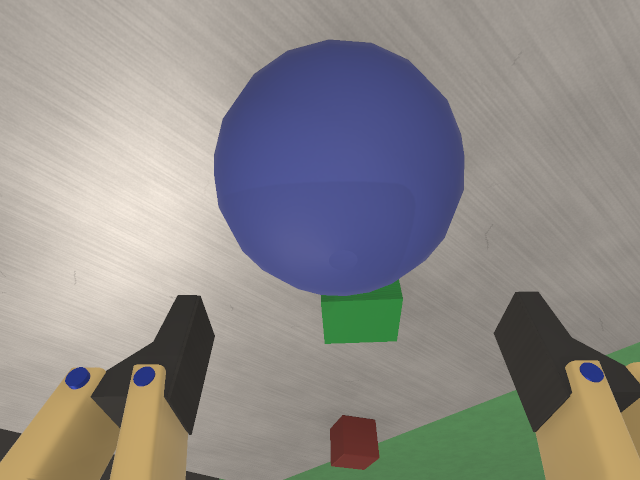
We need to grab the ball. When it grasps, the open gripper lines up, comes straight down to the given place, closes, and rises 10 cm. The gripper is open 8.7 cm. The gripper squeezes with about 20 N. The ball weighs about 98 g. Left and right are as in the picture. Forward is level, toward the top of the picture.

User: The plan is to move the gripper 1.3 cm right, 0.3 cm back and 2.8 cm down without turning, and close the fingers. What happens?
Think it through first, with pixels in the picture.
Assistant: Open fingertips: (263, 255) and (508, 252)
Their height above the table: 3.1 cm
Way in: clear.
The fingers overlap it by 2.6 cm from their tips.
They only catch its edge, so the first finger pushes it aside.
Answer: A finger catches its edge, and pushes it aside.

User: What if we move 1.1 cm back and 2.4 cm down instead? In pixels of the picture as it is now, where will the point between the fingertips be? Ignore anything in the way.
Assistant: (348, 278)

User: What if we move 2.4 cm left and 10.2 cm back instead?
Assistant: (290, 443)

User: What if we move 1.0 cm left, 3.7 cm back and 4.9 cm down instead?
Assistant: (320, 274)

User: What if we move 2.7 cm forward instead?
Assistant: (362, 247)
